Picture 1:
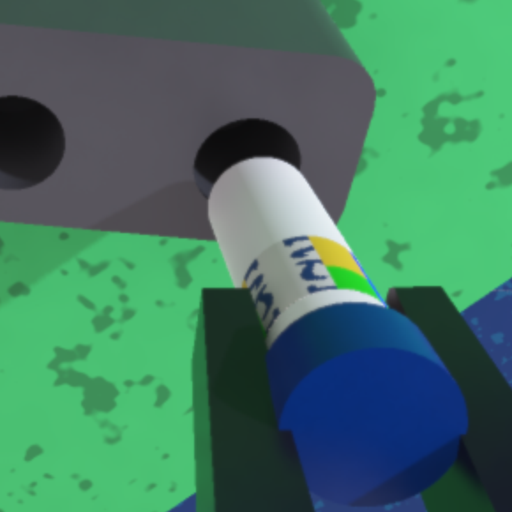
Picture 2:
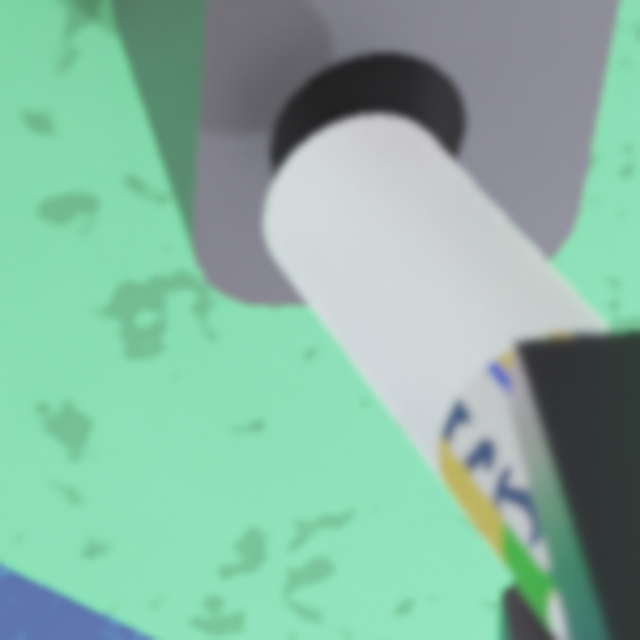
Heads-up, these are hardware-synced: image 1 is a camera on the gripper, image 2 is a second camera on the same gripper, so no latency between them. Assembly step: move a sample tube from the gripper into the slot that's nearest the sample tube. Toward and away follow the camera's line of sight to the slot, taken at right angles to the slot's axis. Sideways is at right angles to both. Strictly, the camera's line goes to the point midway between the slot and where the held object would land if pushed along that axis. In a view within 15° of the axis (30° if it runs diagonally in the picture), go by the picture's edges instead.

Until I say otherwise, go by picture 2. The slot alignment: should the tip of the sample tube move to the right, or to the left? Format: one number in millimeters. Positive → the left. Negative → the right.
-3.9
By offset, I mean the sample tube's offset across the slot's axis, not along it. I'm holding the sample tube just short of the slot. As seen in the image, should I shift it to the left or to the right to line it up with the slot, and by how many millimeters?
To the right, 3.9 mm
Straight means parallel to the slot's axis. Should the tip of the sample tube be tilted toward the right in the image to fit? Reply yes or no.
yes
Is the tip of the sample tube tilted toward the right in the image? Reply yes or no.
no
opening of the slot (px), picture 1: (246, 165)
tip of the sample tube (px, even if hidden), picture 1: (258, 203)
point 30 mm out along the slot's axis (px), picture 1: (280, 255)
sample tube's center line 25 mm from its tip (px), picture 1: (286, 260)
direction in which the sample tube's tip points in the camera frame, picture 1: [0.05, -0.35, 0.94]
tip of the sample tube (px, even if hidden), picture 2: (350, 196)
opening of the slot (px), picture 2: (368, 138)
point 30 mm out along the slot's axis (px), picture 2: (460, 324)
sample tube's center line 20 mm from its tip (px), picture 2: (446, 310)
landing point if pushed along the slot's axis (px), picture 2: (331, 154)
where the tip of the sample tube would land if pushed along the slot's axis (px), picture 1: (250, 183)
